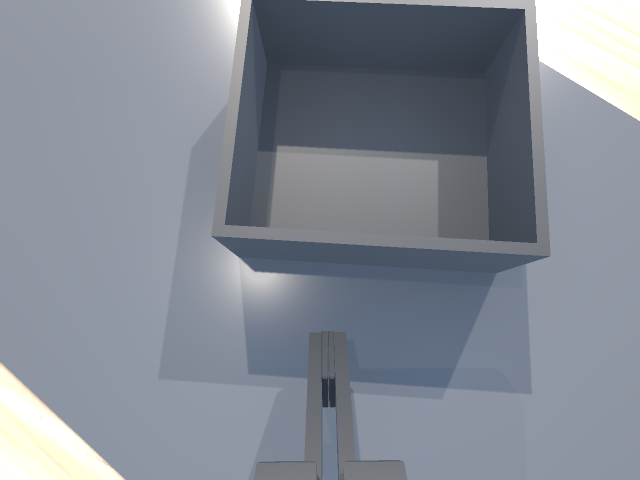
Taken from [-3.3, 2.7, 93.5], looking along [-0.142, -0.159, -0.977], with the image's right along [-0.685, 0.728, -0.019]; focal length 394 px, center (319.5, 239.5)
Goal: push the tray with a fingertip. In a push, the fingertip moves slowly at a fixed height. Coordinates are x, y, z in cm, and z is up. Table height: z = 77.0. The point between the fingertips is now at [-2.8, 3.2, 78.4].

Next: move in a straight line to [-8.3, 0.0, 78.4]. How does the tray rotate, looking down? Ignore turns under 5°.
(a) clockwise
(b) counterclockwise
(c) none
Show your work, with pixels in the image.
The push goes from [327, 345] to [362, 188].
In the image, it goes mostly up.
The center of mass is at [374, 144].
The push's line passes through the center of mass.
Pushing up, through the center of mass, slides it with almost no turn.
Answer: c
